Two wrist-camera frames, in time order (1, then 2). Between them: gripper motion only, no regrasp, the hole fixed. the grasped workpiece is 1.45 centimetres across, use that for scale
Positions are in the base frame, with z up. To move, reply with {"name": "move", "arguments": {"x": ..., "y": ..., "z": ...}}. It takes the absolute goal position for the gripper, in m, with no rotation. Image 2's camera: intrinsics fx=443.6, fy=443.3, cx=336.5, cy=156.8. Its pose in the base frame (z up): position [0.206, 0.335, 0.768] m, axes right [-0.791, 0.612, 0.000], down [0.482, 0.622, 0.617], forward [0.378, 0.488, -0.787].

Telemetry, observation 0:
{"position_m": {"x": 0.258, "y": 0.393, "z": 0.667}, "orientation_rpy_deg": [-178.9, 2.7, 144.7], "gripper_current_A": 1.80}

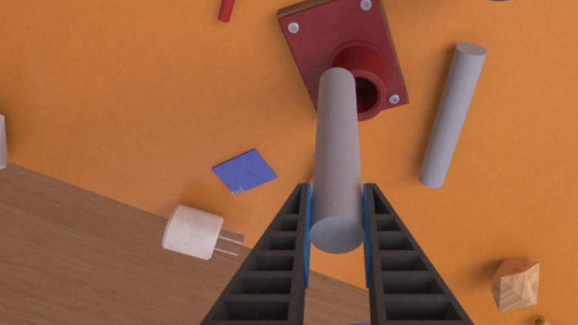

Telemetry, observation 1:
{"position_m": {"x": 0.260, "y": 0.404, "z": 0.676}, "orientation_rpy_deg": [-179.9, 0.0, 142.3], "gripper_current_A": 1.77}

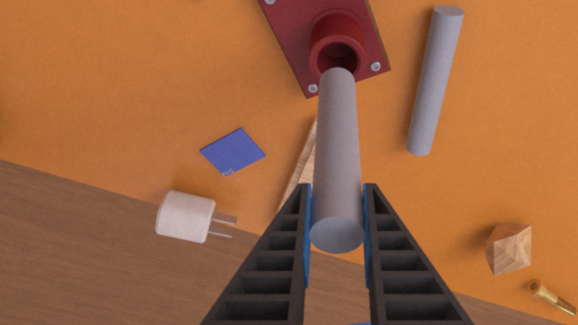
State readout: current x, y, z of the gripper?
{"x": 0.260, "y": 0.404, "z": 0.676}

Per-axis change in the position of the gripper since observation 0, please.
{"x": 0.002, "y": 0.011, "z": 0.009}

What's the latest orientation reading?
[-179.9, 0.0, 142.3]

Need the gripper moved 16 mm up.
{"name": "move", "arguments": {"x": 0.260, "y": 0.404, "z": 0.692}}

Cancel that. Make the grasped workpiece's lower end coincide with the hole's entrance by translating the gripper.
{"name": "move", "arguments": {"x": 0.259, "y": 0.403, "z": 0.659}}
